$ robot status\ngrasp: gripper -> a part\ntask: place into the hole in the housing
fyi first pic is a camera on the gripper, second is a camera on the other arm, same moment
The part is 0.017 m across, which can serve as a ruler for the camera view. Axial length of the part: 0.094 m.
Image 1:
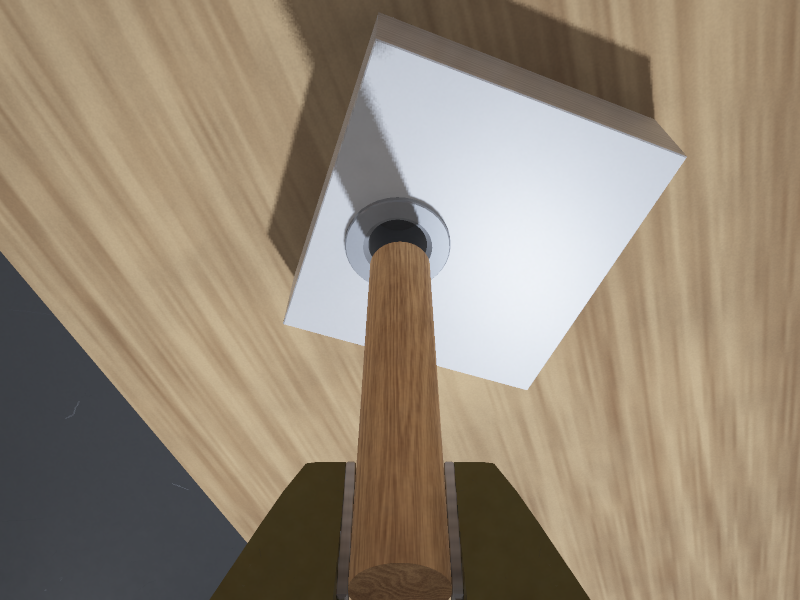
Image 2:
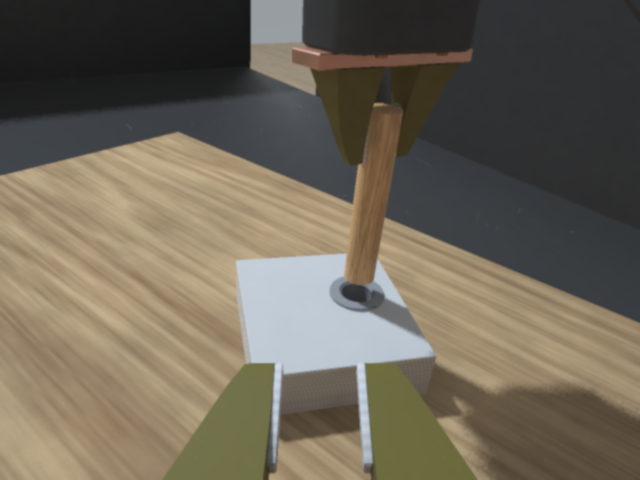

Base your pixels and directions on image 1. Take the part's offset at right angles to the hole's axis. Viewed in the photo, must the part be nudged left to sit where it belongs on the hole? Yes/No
Yes

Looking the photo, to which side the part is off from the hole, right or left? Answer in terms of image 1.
Right

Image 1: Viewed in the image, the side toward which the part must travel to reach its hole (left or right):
Left
